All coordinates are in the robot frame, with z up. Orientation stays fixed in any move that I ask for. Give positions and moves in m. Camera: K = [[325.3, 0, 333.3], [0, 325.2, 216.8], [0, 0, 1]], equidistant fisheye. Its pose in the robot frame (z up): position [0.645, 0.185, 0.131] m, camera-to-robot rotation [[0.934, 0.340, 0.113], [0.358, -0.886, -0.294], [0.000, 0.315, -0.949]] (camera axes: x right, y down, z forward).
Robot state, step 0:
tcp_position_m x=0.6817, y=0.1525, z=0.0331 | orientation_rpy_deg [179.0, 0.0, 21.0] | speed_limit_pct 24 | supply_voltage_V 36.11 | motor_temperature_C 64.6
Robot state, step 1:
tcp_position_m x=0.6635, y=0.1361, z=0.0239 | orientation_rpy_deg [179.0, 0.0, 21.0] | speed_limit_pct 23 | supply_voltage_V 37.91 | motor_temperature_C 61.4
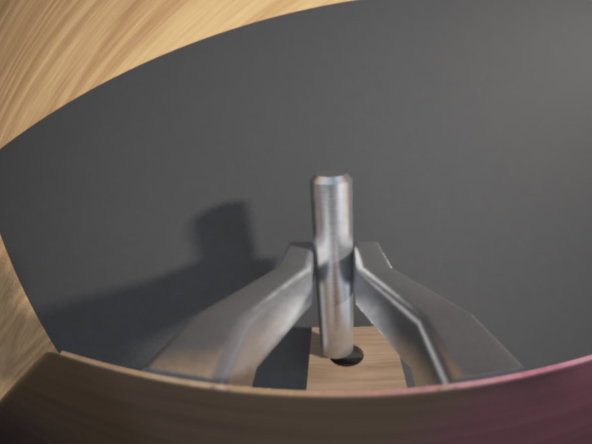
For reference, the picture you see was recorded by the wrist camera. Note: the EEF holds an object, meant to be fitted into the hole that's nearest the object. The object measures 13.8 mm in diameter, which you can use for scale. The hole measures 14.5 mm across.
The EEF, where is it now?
x=0.6635, y=0.1361, z=0.0239
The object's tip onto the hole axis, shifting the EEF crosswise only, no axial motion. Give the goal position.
x=0.6671, y=0.1375, z=0.0264
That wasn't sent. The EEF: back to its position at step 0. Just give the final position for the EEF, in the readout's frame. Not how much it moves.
x=0.6817, y=0.1525, z=0.0331
